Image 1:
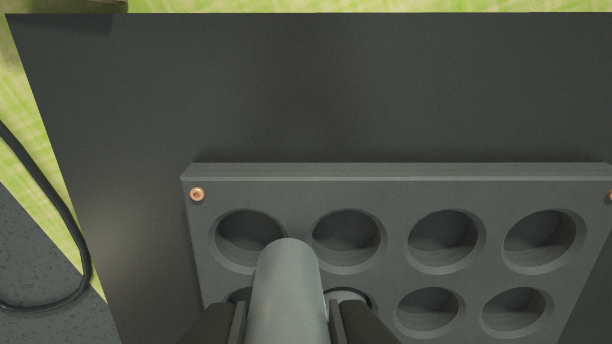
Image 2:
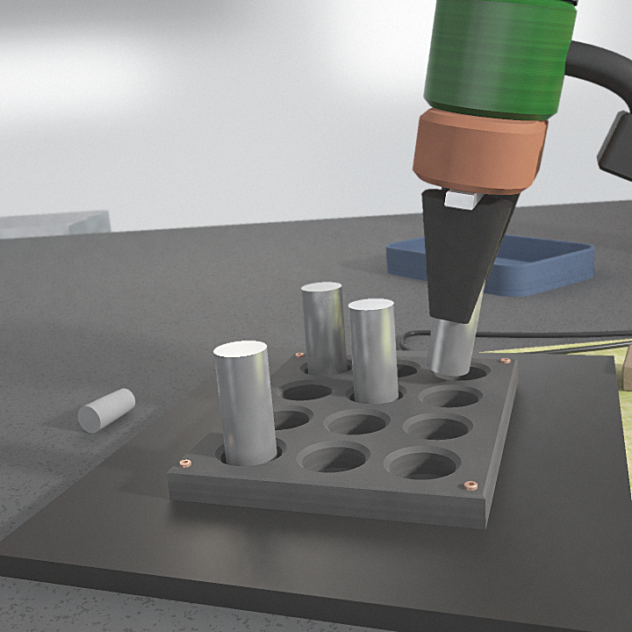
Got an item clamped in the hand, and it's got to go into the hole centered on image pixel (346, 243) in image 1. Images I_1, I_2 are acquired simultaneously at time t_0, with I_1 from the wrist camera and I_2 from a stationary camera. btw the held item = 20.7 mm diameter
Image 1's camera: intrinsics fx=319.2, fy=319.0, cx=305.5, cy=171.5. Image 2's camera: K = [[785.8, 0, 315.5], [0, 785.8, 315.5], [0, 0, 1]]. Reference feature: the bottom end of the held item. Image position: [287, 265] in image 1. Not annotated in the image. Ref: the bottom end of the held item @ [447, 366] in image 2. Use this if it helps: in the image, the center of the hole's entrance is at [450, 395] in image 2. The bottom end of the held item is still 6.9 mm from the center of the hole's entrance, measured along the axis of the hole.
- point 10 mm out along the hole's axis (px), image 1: [349, 262]
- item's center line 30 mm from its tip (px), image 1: [287, 328]
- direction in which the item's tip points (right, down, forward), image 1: [-0.06, -0.24, 0.97]
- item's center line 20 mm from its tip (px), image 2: [454, 327]
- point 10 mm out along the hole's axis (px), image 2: [449, 374]
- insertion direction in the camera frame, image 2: [0.08, 0.96, 0.25]
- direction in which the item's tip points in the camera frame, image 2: [-0.09, 0.93, 0.36]
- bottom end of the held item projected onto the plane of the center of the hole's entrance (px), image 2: [448, 379]
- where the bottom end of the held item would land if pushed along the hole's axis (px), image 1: [288, 252]
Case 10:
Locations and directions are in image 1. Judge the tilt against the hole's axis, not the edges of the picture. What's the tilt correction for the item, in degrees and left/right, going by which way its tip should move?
4° right
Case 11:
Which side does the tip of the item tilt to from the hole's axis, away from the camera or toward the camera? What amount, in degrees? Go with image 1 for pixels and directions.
away, 11°
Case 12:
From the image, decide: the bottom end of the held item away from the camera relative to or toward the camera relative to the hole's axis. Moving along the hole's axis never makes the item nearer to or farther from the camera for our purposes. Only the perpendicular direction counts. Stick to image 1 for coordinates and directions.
away
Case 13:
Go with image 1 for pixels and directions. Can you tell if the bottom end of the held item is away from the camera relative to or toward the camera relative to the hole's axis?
away
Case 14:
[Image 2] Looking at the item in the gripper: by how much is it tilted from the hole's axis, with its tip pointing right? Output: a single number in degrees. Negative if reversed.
-10
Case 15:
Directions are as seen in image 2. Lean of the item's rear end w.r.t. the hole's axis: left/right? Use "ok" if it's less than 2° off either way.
right
